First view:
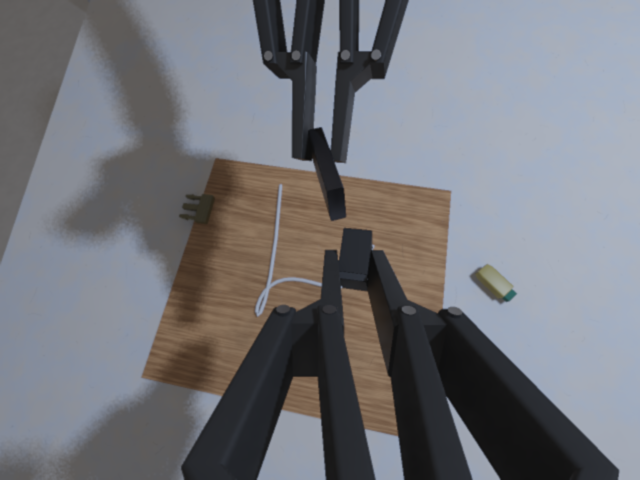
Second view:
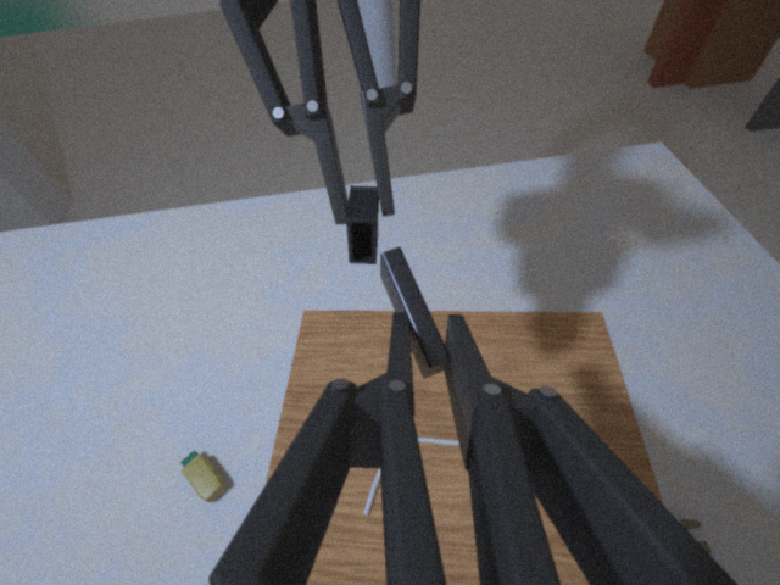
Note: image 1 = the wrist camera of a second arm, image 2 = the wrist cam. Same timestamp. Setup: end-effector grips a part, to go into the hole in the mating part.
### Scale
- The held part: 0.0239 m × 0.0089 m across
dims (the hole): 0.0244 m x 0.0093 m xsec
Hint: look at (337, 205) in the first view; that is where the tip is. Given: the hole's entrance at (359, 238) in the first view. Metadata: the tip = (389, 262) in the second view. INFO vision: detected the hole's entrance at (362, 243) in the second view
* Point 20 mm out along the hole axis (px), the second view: (358, 276)
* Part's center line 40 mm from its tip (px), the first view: (320, 154)
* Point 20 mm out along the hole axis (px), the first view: (364, 201)
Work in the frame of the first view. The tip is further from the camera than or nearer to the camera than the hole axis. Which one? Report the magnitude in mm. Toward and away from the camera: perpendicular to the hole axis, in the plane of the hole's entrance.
Nearer, 2.1 mm
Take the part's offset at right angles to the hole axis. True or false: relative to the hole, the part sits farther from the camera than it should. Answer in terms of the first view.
False
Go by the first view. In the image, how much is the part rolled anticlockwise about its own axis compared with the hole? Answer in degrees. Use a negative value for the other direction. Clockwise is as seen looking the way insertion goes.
3
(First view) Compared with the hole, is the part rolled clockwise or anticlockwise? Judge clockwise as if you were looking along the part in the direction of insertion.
Anticlockwise
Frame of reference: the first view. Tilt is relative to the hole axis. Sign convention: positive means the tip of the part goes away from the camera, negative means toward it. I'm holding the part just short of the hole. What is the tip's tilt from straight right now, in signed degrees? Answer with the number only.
-20
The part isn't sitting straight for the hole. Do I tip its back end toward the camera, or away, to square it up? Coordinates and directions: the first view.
Toward
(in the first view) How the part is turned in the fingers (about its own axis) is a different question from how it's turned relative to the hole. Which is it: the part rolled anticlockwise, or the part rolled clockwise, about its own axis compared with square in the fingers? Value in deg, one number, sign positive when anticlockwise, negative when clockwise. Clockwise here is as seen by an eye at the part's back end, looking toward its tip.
0
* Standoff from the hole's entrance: 15.0 mm
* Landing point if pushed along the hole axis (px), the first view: (332, 233)
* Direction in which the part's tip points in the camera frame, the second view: [-0.37, -0.87, 0.34]
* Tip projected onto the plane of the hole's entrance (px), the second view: (390, 238)
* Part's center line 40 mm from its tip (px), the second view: (427, 348)
